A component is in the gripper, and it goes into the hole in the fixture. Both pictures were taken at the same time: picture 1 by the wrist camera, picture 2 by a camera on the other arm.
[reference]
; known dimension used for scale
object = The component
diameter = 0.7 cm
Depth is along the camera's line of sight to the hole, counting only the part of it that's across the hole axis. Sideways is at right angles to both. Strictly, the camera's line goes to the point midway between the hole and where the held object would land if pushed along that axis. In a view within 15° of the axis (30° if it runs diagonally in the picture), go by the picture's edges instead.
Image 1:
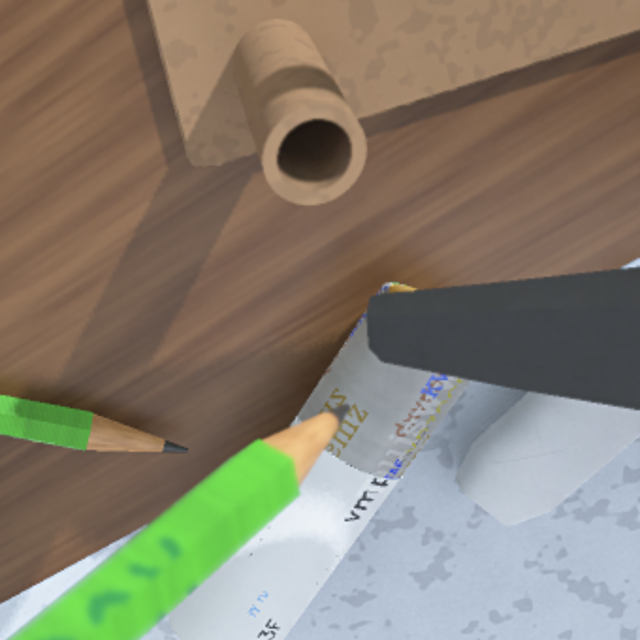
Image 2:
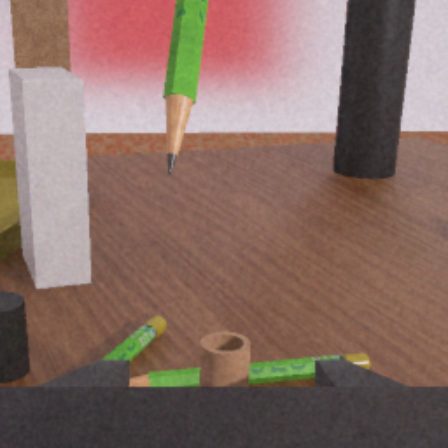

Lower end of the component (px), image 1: (346,407)
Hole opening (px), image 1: (314,155)
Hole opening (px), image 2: (225,342)
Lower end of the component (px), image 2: (169,173)
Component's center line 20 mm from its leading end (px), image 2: (181,84)
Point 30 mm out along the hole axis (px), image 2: (230,214)
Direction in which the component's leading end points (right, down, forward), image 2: [-0.11, 0.98, -0.17]
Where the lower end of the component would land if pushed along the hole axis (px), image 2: (169,335)
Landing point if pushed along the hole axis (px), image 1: (300,268)
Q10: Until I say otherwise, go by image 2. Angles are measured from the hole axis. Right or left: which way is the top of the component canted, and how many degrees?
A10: Right, 5.5 degrees
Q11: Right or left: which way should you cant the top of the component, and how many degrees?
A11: Left, 5.5 degrees
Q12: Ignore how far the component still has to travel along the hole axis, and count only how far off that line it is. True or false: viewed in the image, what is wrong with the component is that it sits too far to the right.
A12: False
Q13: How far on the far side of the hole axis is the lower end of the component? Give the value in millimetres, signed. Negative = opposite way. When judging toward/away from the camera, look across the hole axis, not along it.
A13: +2.9
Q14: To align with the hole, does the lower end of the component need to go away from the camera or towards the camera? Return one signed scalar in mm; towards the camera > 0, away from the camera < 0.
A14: +2.9
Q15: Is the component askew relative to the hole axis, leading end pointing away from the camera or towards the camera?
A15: Towards
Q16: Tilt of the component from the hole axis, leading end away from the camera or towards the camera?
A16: Towards
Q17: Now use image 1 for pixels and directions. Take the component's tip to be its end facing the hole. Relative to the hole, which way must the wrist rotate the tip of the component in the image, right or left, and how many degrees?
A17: Left, 29.9 degrees
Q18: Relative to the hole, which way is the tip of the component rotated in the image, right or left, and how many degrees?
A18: Right, 29.9 degrees
